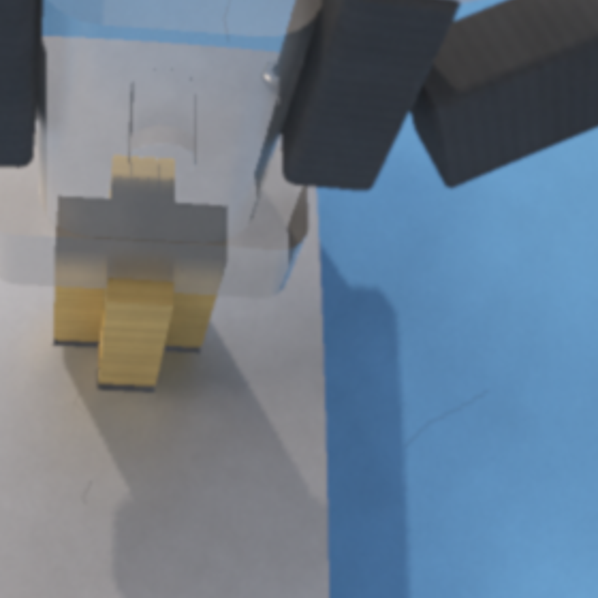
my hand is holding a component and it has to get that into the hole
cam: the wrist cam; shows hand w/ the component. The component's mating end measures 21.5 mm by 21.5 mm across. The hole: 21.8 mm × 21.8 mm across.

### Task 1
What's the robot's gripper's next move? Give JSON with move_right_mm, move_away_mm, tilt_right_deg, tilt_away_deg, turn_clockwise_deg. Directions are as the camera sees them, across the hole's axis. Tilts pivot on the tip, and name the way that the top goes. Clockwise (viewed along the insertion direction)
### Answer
{"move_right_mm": 0.0, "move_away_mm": 0.0, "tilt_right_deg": 0, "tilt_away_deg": 0, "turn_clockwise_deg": 0}
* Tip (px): (128, 319)
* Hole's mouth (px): (127, 323)
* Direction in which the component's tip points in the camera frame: [-0.07, 0.26, 0.96]
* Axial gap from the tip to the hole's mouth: 1.3 mm
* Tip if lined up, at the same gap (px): (128, 319)
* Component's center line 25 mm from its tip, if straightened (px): (140, 236)
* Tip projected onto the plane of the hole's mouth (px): (127, 323)
